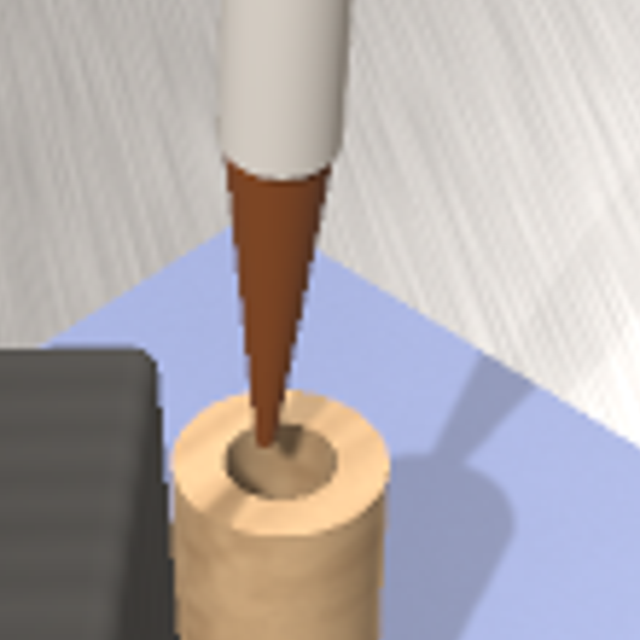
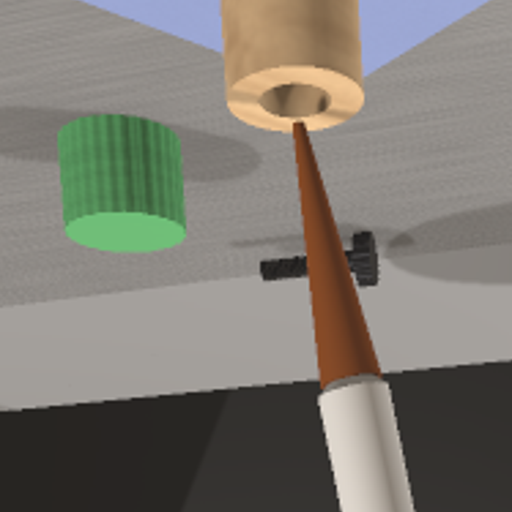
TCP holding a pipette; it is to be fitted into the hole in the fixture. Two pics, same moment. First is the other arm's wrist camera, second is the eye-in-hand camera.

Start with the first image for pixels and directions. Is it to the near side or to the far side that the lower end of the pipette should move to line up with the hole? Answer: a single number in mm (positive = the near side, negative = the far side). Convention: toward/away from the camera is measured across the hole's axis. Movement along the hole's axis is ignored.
-0.1

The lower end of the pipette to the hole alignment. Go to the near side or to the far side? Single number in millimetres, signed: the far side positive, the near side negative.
0.1

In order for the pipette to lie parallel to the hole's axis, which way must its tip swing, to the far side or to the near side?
Near side

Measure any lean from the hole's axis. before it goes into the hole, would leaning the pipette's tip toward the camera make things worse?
no

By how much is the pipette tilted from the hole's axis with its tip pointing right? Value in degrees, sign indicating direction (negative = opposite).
-1

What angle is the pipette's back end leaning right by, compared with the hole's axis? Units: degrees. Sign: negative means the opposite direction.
1

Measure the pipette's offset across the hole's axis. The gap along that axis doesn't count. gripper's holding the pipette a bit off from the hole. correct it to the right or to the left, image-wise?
to the right
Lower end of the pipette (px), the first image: [265, 440]
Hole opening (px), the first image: [280, 461]
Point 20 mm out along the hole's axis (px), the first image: [288, 187]
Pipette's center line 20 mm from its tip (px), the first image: [277, 200]
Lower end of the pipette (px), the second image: [298, 124]
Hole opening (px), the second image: [295, 101]
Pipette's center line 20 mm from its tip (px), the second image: [342, 338]
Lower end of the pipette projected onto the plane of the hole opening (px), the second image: [297, 105]
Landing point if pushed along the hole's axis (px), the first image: [264, 461]
